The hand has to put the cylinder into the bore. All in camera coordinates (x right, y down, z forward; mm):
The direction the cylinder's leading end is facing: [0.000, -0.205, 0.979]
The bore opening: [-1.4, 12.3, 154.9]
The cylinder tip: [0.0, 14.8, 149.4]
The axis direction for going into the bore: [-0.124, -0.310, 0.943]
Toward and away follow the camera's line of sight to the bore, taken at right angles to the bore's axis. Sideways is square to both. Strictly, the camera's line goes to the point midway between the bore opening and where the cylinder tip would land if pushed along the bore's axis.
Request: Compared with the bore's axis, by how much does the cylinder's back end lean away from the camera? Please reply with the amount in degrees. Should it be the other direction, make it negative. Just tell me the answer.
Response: -8.1
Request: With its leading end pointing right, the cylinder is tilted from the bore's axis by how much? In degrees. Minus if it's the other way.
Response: +5.1
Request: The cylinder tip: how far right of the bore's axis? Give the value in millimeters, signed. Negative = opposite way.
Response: +0.5
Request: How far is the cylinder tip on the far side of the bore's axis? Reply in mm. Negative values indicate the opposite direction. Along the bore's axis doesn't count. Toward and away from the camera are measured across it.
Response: +0.7
